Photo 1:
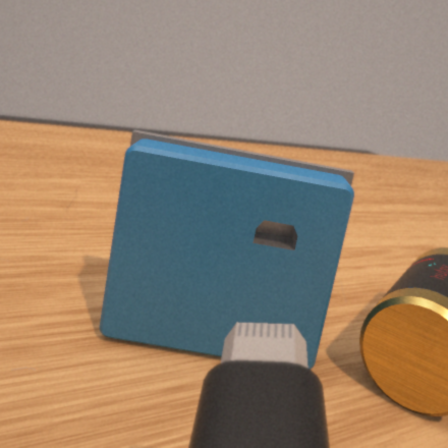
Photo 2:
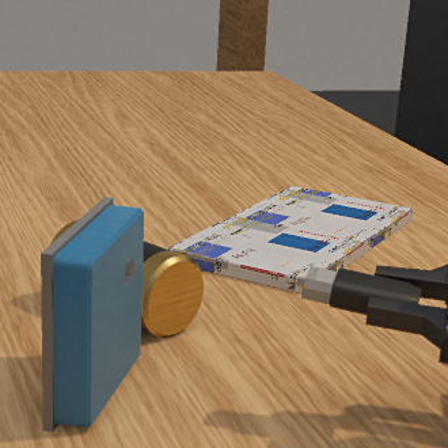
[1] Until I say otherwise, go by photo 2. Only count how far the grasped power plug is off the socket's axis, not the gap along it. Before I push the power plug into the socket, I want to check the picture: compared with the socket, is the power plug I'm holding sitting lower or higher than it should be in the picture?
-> higher
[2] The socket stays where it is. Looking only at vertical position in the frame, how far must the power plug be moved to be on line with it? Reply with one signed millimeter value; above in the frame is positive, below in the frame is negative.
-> -4.5 mm
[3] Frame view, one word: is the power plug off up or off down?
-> up
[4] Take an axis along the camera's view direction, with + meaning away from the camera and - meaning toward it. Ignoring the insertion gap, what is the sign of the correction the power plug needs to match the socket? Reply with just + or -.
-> +
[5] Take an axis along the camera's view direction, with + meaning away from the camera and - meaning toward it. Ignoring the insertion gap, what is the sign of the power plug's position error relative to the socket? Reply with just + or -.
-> -
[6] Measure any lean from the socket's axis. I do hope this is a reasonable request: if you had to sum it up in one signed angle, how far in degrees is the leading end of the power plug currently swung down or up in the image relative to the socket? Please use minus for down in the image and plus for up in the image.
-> +6°
